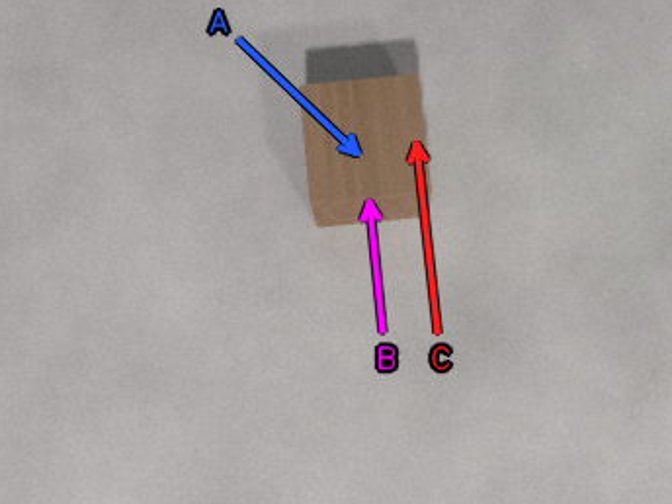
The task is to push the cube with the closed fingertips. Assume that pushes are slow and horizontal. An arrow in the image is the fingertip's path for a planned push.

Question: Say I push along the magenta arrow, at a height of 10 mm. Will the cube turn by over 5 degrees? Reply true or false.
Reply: false
